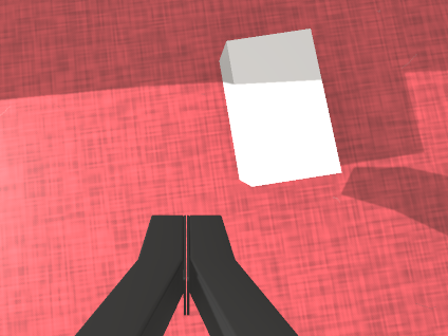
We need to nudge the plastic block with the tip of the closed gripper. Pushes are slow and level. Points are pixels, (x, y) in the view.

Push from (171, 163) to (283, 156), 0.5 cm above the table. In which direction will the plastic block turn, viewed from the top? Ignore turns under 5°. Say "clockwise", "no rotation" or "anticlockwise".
anticlockwise
